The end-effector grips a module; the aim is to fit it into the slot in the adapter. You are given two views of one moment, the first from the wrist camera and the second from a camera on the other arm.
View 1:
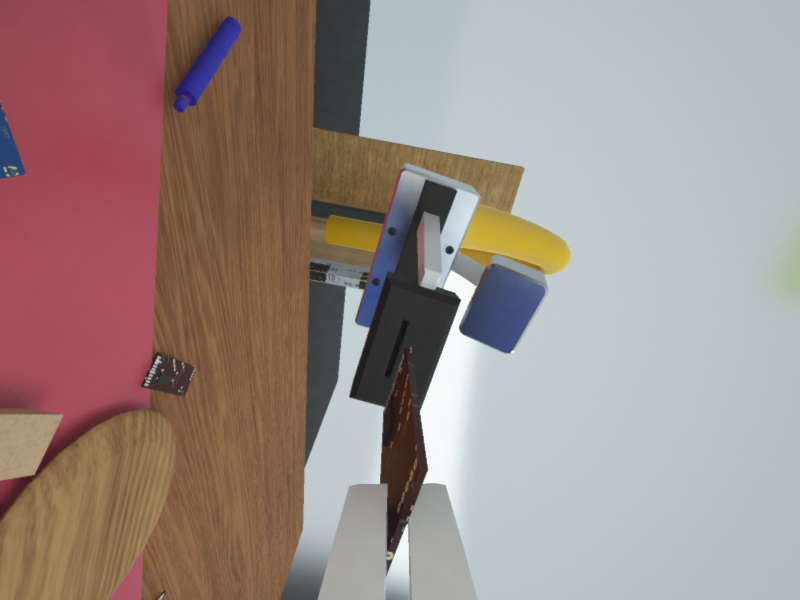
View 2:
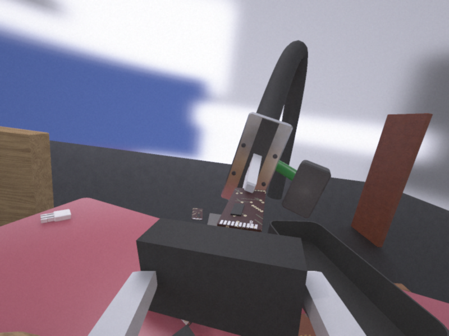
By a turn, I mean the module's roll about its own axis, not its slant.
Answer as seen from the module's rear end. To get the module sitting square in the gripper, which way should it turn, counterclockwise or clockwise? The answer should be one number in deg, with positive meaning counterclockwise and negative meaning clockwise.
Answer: 18
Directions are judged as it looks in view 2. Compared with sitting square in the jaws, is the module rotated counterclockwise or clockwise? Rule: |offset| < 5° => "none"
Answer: Counterclockwise
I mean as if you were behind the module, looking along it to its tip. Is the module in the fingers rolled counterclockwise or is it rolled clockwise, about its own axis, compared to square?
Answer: Clockwise
